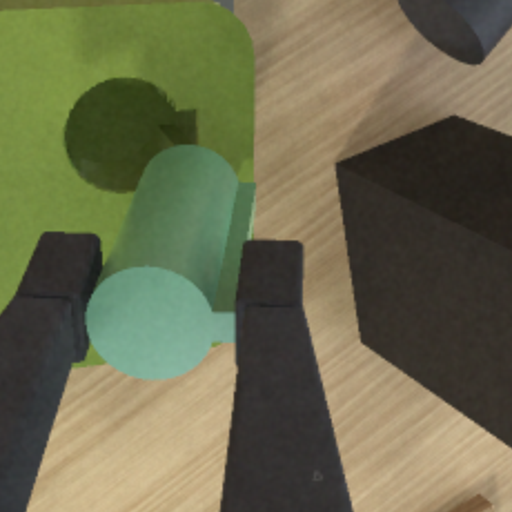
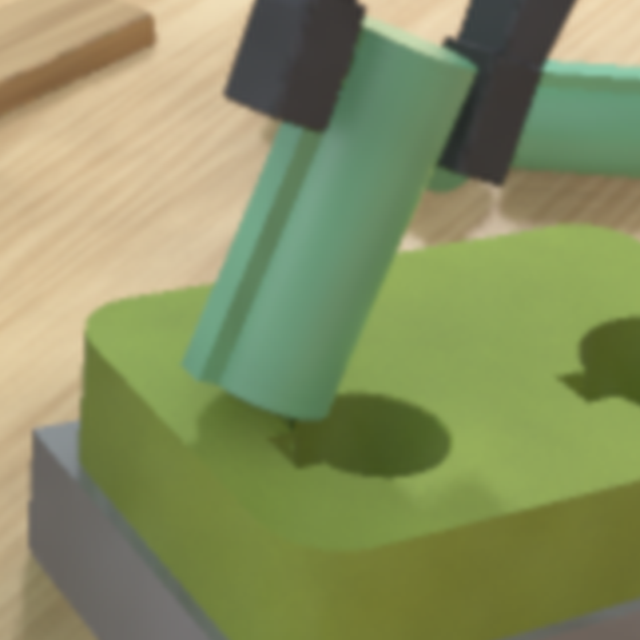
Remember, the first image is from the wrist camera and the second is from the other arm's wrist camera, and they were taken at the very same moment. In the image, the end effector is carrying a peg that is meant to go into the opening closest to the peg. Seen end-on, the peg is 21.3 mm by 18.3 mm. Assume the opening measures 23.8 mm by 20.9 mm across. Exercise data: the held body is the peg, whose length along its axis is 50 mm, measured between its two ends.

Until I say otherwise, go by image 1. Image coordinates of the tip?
x=189, y=192
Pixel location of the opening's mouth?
x=124, y=135
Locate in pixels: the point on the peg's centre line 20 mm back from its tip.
x=176, y=237
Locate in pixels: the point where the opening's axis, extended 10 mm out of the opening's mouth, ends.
x=135, y=151
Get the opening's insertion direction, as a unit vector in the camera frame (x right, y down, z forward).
[-0.31, -0.38, 0.87]
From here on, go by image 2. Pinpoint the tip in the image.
x=263, y=387
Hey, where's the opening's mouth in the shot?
x=372, y=433
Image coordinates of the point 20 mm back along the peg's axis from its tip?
x=321, y=250
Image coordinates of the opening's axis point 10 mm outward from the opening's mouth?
x=381, y=368
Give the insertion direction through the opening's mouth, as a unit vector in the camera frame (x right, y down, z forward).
[-0.14, 0.87, 0.48]
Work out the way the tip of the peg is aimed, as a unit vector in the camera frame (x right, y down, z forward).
[-0.40, 0.89, 0.22]
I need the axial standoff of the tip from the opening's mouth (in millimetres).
3.5
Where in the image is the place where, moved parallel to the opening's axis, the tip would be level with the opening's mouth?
x=260, y=409
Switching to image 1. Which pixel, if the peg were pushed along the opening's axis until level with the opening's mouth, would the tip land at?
x=185, y=186
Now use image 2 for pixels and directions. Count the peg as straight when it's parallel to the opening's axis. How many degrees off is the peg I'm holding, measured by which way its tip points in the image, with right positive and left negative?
-16°
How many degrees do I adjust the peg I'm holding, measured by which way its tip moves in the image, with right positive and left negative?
16°
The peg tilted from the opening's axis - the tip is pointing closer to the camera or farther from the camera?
Closer
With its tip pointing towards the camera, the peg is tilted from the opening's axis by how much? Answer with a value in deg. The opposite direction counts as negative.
14
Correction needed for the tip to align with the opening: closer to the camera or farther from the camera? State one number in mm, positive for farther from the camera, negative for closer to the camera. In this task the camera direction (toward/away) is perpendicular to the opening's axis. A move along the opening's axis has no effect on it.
-2.7
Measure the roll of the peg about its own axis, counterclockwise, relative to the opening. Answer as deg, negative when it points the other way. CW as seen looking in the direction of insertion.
0
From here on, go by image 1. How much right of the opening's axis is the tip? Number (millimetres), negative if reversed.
10.8
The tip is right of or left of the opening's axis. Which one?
Right
